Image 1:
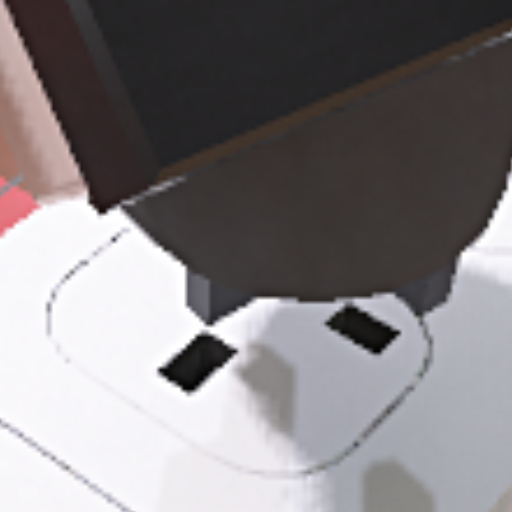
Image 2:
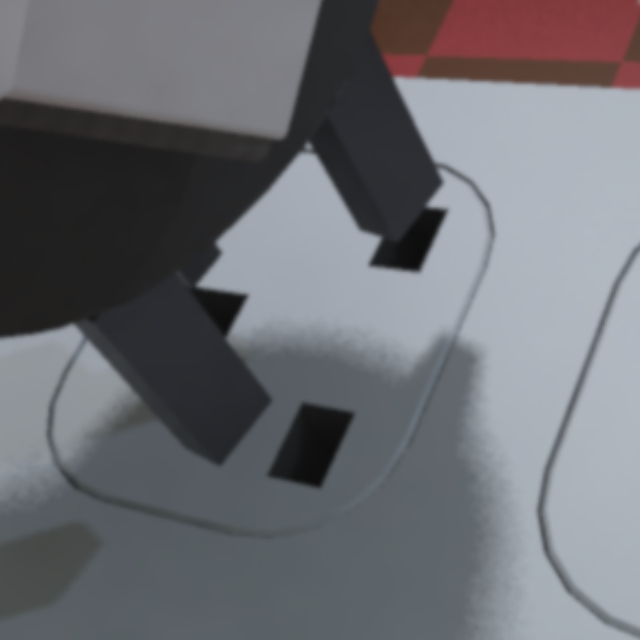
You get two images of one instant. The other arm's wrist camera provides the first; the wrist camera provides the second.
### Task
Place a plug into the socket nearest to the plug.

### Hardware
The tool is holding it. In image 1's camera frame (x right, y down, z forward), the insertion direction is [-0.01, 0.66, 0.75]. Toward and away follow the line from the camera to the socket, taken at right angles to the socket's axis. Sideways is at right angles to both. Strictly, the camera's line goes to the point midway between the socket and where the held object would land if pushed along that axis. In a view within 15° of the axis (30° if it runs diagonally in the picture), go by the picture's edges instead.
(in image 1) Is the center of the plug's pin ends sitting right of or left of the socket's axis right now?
right
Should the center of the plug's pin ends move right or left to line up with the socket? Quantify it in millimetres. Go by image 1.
left, 3.7 mm
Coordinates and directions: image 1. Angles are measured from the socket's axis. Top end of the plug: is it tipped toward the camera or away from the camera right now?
toward
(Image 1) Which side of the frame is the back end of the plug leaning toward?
Left
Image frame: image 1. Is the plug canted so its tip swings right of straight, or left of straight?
Right
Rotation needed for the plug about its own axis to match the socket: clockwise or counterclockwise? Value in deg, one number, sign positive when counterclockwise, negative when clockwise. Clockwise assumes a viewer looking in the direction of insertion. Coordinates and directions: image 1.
+15
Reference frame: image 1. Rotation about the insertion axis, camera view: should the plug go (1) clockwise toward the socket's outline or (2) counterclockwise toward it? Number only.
2
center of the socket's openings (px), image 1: (237, 326)
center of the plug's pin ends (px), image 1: (280, 271)
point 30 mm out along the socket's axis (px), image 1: (271, 118)
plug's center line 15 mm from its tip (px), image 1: (290, 176)
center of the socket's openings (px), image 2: (266, 321)
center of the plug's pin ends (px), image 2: (238, 285)
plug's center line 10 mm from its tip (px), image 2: (177, 199)
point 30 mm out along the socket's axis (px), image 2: (119, 57)
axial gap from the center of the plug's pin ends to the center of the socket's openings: 9.1 mm
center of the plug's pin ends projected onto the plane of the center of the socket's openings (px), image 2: (276, 351)
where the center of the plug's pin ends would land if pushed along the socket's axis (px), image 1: (269, 327)
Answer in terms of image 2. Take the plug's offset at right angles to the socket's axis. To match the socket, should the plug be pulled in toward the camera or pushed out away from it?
Pushed out
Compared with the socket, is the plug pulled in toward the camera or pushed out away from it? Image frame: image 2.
Pulled in
